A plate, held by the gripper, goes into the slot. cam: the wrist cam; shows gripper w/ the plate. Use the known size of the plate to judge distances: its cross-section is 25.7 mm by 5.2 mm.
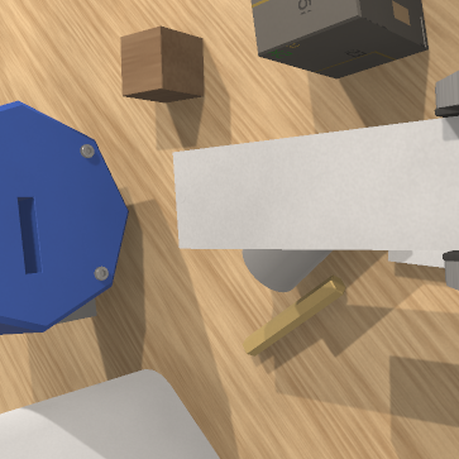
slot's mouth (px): (30, 234)
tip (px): (183, 200)
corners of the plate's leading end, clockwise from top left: (172, 152), (187, 152), (193, 246), (178, 248)
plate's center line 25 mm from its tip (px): (252, 196)
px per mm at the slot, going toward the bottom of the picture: 3.0
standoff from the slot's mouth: 75.7 mm
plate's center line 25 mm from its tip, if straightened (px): (252, 184)
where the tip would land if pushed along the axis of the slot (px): (30, 234)
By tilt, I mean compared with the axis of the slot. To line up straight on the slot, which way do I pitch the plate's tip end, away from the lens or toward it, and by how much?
Toward the lens, 1.7°
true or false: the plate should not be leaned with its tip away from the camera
true
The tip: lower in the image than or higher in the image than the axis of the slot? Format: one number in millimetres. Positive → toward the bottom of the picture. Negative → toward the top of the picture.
0.0
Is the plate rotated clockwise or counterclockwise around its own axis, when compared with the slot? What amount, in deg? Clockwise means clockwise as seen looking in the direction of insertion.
1.8° counterclockwise
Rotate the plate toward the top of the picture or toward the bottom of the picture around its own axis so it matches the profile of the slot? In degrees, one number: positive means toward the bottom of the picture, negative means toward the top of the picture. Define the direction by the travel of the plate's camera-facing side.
-1.8
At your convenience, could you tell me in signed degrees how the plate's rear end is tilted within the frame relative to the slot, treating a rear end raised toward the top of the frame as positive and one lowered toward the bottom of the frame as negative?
-6.4°
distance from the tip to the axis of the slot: 0.0 mm
